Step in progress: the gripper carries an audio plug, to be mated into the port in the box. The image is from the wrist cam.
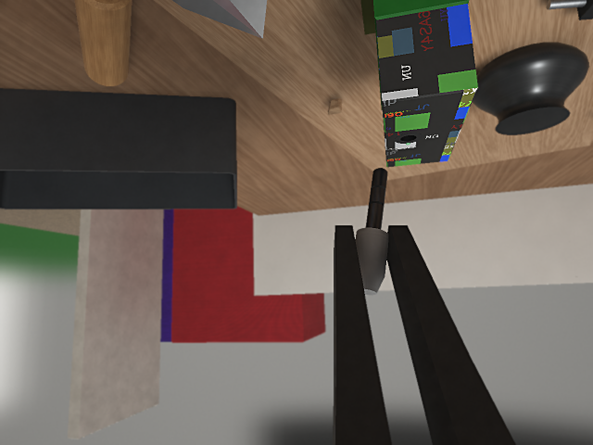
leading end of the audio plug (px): (380, 170)
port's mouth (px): (408, 138)
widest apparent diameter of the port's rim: 16 px
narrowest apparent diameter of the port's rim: 6 px
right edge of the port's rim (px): (416, 137)
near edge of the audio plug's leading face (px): (380, 167)
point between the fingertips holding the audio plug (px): (368, 236)
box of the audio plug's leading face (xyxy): [375, 167, 385, 173]
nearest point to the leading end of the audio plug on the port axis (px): (411, 171)
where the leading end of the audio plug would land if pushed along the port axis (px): (378, 137)

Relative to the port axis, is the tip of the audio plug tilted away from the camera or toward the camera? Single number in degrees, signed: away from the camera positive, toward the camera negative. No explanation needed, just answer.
15

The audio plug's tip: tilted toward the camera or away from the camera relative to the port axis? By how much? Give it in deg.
away, 15°

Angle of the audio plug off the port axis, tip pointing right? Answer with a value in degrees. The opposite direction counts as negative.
9

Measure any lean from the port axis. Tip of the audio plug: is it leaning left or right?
Right.

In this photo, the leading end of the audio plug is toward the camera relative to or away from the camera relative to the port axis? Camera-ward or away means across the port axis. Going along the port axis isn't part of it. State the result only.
toward
